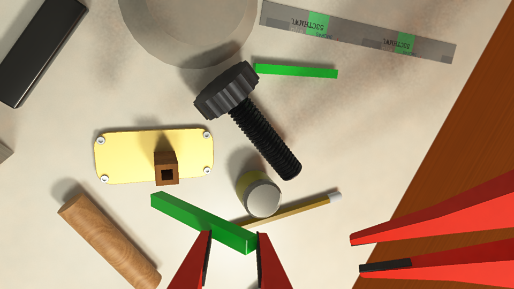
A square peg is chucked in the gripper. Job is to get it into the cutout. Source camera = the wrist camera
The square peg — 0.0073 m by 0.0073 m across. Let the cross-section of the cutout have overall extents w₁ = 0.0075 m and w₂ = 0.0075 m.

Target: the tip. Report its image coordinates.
[155, 198]
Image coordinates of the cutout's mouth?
[167, 174]
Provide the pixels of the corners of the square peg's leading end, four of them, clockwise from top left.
[150, 193], [161, 190], [161, 202], [150, 206]
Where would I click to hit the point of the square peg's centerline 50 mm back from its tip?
[218, 228]
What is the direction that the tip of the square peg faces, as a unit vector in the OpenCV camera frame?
[-0.76, -0.19, 0.62]
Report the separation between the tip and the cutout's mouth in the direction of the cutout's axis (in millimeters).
40.3 mm
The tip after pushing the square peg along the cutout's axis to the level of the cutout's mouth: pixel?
[154, 174]
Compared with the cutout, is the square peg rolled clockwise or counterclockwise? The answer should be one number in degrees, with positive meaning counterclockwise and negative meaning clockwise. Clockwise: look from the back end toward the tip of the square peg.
-2
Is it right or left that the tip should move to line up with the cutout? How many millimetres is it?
right, 8.3 mm
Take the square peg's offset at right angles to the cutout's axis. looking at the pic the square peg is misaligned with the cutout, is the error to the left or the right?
to the left
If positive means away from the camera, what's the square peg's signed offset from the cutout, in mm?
-1.8 mm
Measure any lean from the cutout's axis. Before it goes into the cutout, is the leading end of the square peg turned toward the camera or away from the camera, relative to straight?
toward
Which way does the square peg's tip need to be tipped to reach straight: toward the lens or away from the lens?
Away from the lens, by 3°.
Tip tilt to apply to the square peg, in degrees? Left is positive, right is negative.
-32°
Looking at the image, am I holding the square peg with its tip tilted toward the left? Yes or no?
Yes
